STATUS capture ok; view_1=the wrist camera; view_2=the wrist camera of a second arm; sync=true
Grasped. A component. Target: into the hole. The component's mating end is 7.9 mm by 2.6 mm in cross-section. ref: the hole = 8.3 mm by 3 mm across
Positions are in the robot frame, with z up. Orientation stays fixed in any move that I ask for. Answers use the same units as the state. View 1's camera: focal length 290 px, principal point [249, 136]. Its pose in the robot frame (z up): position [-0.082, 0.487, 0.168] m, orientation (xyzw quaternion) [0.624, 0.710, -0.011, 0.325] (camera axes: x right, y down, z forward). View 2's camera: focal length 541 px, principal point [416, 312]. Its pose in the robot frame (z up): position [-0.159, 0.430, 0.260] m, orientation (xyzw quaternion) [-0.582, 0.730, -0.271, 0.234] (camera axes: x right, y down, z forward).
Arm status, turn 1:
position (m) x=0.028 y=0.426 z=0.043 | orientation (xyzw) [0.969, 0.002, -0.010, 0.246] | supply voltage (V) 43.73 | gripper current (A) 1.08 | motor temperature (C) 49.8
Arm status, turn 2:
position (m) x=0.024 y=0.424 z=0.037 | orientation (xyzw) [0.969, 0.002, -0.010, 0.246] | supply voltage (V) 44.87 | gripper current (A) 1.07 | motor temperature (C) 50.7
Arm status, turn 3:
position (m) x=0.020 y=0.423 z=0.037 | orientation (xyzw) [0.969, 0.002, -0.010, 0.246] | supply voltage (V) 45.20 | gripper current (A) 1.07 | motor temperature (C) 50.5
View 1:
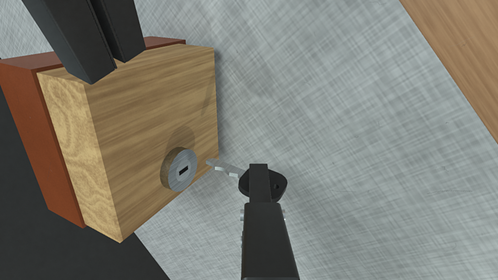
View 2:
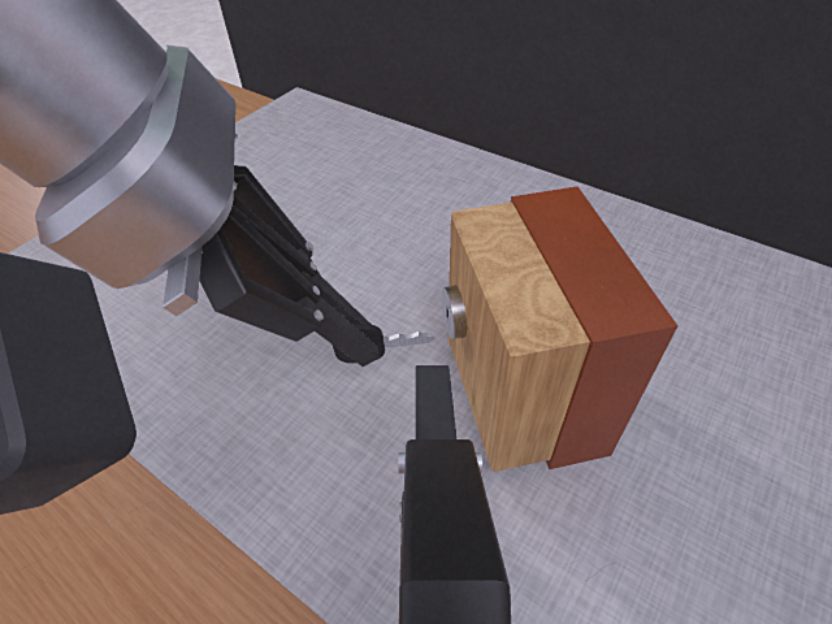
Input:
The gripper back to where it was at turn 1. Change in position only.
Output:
x=0.008 y=0.003 z=0.006
